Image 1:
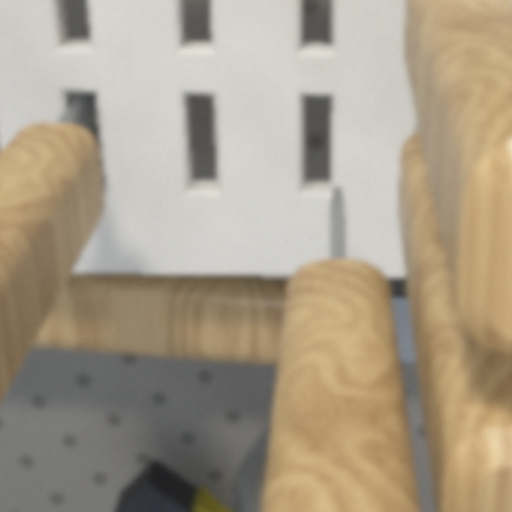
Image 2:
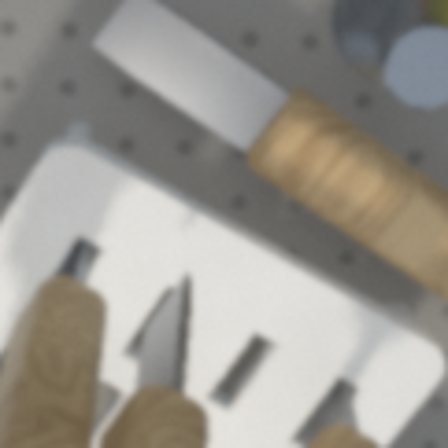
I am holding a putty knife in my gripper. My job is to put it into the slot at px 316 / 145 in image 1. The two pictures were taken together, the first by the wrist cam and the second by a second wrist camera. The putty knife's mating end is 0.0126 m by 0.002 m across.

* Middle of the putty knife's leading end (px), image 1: (337, 226)
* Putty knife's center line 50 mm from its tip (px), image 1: (339, 394)
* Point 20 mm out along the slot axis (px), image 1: (313, 196)
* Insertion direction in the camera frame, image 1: [0.00, -0.42, 0.91]
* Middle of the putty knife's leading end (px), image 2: (169, 300)
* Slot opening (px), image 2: (157, 325)
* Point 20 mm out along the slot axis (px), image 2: (154, 390)
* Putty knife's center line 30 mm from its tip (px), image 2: (155, 417)
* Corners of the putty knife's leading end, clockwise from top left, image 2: (185, 272), (191, 275), (152, 328), (147, 326)
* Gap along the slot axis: 8.7 mm
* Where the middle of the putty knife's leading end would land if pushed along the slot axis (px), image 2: (169, 275)
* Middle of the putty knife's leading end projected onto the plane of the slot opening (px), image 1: (337, 203)
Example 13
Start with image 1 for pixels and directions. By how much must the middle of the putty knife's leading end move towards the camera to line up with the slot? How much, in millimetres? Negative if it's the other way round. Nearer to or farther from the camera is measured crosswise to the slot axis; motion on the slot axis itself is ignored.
9.2
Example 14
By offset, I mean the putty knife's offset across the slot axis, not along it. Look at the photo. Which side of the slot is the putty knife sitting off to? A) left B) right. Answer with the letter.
B
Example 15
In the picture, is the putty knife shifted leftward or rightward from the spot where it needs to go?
It's shifted rightward.
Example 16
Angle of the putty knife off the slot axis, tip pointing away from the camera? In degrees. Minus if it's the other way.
5
